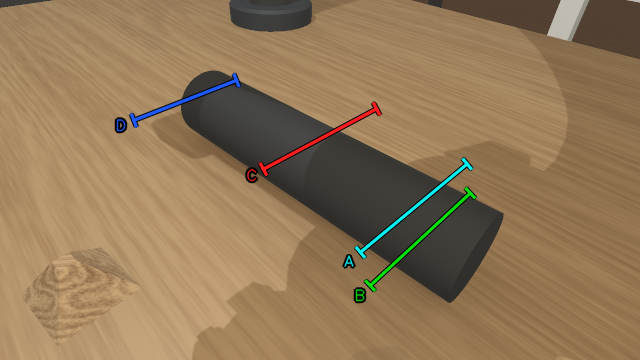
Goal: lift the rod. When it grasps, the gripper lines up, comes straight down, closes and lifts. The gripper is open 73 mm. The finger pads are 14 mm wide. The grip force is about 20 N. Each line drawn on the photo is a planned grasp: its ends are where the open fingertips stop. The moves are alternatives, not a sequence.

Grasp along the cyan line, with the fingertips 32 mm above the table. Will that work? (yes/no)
no

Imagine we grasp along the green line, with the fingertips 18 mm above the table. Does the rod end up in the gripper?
Yes
